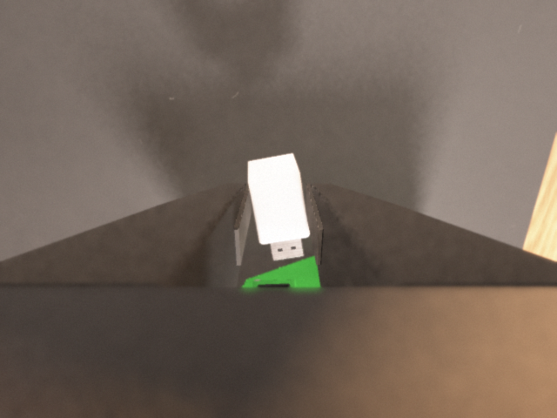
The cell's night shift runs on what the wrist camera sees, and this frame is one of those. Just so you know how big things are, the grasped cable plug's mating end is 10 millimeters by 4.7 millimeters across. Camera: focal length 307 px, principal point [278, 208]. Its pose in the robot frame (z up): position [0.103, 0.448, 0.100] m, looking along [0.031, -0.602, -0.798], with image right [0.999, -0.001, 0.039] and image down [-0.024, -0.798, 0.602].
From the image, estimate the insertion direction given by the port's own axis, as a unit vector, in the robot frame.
[0.00, -1.00, 0.00]
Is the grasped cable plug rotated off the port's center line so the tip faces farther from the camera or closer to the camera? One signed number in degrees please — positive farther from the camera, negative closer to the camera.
-28
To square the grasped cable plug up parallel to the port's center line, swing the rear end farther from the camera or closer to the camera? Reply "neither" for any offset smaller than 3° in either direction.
closer
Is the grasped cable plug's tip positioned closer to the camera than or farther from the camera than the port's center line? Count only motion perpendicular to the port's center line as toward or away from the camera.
farther
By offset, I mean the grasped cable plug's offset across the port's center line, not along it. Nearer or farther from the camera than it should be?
farther
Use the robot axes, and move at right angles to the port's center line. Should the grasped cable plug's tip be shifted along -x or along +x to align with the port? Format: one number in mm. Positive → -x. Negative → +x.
5.2
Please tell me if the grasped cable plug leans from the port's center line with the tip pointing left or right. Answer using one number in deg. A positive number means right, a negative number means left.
10
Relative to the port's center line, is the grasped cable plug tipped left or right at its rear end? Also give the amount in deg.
10° left
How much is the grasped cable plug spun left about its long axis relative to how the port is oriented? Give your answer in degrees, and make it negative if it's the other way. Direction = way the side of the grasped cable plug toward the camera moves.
2
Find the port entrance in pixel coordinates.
[273, 291]
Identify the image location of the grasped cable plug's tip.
[288, 256]
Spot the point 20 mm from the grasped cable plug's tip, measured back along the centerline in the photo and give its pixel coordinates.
[278, 198]
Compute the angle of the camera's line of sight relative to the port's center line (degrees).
38
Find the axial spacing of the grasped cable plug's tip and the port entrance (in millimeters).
11.2
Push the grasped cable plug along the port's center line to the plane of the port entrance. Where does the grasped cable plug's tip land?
[287, 278]
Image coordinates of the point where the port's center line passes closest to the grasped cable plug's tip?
[273, 269]
